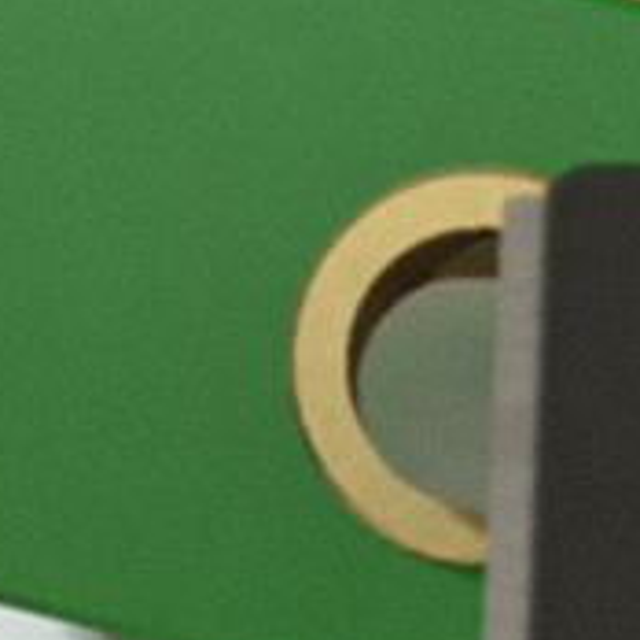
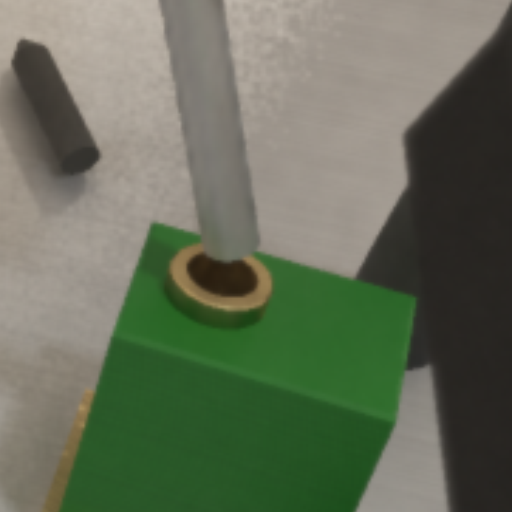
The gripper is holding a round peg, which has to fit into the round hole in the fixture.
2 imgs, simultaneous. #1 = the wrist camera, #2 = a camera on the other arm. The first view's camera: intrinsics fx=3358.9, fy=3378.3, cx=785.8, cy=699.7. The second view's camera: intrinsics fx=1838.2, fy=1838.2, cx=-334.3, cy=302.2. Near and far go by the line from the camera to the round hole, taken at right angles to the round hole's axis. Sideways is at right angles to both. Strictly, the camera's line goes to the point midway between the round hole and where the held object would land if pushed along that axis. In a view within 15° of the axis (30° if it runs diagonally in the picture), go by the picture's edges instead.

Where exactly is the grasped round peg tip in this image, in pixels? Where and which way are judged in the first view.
(466,391)
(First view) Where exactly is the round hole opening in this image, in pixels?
(482,365)
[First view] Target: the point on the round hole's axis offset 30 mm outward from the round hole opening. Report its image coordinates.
(381,390)
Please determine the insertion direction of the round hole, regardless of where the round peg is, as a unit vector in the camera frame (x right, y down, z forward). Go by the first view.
[0.02, -0.12, 0.99]
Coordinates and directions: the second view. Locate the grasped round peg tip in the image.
(231,243)
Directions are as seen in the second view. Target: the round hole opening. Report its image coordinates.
(222,274)
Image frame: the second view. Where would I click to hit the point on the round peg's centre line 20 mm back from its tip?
(214,140)
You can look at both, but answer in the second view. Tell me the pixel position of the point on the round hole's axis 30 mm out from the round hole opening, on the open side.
(275,120)
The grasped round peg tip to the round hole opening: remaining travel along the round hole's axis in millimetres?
5.7 mm
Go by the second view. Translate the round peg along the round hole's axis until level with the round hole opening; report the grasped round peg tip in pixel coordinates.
(222,270)
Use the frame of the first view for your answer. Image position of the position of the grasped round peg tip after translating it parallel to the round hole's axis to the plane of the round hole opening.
(482,386)
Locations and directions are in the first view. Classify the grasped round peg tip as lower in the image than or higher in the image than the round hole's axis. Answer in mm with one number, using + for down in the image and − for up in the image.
0.8
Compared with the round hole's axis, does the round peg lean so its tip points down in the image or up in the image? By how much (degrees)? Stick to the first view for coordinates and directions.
1° up
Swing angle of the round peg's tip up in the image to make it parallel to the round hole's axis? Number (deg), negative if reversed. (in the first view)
-1
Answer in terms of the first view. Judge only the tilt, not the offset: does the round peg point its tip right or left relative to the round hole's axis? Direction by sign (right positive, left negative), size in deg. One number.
-22
